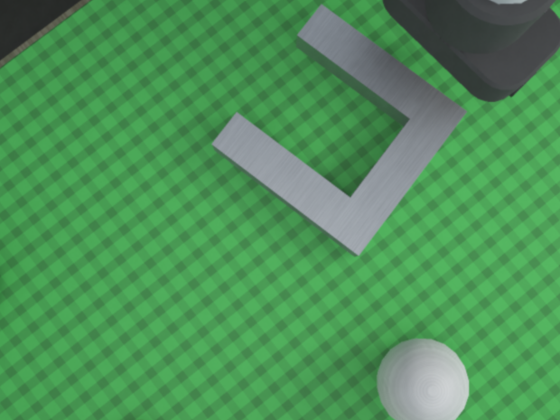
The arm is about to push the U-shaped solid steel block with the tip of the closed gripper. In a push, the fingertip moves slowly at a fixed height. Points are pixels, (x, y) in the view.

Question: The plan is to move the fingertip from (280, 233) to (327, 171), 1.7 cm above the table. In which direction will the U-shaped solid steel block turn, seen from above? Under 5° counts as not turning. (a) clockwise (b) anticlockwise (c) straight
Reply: c
